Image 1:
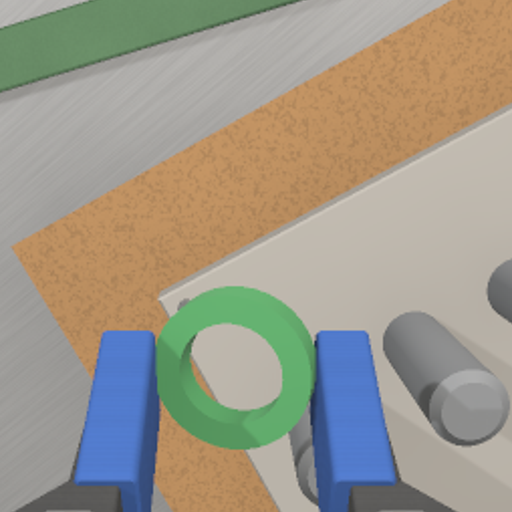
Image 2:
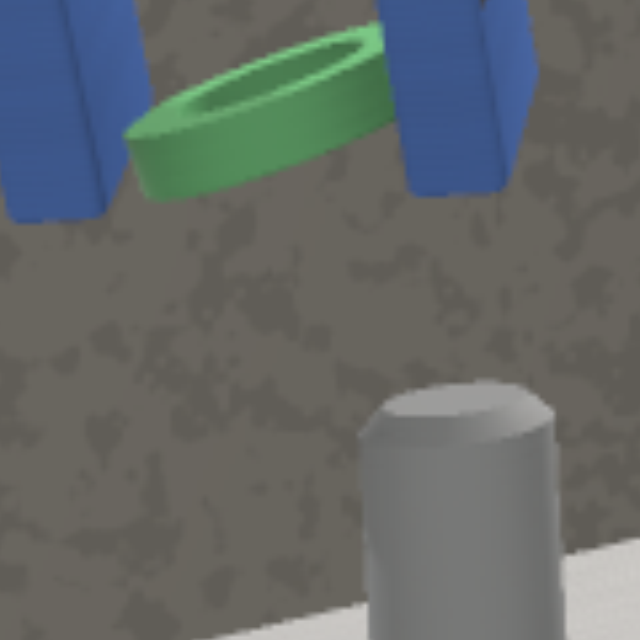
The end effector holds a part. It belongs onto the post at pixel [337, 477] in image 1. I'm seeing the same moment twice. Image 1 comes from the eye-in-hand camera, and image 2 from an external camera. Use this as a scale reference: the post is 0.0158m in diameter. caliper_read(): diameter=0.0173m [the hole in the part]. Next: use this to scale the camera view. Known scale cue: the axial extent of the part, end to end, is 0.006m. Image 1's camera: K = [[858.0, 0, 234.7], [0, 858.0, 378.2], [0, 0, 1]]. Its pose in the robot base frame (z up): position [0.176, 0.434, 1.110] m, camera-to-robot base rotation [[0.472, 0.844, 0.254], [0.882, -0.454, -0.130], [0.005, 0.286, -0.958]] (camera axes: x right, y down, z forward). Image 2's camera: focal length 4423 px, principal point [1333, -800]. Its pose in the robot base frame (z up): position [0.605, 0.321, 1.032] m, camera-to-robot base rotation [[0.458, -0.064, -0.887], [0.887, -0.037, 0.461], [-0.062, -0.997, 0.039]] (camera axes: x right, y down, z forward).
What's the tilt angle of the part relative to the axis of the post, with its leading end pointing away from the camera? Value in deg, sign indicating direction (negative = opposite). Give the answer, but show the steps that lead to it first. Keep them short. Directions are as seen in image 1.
Leading end at [239, 362]
10 mm back along its center line: [223, 383]
If it were straight, that would be at [240, 379]
The difference has a component of 1.2 px farther from the camera
At about 6.09 px/mm, that's 1.2 / 6.09 = 0.2 mm
Its rear end leans asin(0.2 / 10) = 1° that way, so its leading end points closer to the camera
=> -1

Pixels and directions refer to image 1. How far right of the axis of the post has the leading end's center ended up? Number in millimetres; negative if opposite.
-13.2

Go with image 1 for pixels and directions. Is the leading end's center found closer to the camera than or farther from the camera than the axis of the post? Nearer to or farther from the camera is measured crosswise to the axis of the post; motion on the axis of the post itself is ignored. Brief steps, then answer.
Image 1: leading end at [239, 362], post at [337, 477]
Image 2: leading end at [293, 141], post at [455, 399]
Let g be the gap along the axis, d the offset away from image 1's camera, and s the offset to the right in image 1
s ≈ -13.2 mm
In image 1 it looks -22.9 mm out along the axis: 0.41 g + 0.91 d + 0.09 s = -22.9
In image 2 it looks 23.5 mm out along the axis: 0.98 g - 0.21 d = 23.5
Solving: g = 17.2 mm, d = -31.6 mm
=> closer
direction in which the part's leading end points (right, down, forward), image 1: [0.25, -0.35, 0.90]
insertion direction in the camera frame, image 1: [-0.01, -0.29, 0.96]
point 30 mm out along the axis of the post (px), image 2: [435, 31]
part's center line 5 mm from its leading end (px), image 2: [274, 88]
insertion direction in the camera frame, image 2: [0.06, 1.00, -0.04]
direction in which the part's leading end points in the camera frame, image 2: [0.32, 0.95, 0.03]
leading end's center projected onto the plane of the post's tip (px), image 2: [303, 337]
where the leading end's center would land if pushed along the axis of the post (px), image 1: [238, 338]

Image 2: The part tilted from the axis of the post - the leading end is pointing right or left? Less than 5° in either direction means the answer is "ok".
right

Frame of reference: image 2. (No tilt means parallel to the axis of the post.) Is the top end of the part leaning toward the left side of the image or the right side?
Left side
